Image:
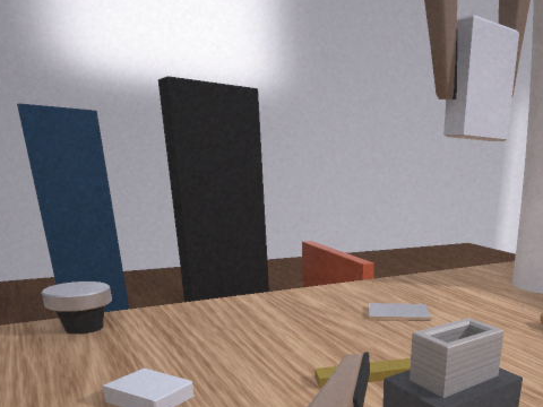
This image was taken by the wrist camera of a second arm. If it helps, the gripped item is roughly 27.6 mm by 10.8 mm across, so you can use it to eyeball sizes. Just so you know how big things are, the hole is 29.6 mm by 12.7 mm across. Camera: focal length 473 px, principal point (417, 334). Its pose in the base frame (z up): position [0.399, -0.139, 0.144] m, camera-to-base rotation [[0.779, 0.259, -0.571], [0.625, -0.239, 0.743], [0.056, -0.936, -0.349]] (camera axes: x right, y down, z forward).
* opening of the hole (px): (459, 331)
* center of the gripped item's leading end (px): (475, 139)
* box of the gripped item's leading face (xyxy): [446, 137, 503, 141]
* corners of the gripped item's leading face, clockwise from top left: (446, 137), (463, 137), (503, 141), (487, 141)
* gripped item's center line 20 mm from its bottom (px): (481, 85)
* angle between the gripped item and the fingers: 5°
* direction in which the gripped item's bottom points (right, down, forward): [-0.06, 0.93, 0.36]
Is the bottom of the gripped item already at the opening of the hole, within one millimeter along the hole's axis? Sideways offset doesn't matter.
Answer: no
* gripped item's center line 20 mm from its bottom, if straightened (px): (480, 85)
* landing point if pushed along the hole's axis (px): (458, 331)
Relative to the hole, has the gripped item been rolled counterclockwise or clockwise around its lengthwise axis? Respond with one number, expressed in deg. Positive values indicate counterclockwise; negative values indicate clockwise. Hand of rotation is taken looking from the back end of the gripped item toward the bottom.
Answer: 0
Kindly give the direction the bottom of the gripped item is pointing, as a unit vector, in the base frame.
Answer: [-0.01, 0.00, -1.00]
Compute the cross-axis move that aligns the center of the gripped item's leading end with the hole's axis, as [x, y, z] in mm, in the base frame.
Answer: [0.0, 0.8, 0.0]
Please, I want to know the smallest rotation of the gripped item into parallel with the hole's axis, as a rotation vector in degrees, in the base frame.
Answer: [0, 0, 0]
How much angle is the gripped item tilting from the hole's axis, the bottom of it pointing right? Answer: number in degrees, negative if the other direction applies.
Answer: 0
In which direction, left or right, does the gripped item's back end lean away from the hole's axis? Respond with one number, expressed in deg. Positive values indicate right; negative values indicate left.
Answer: 0
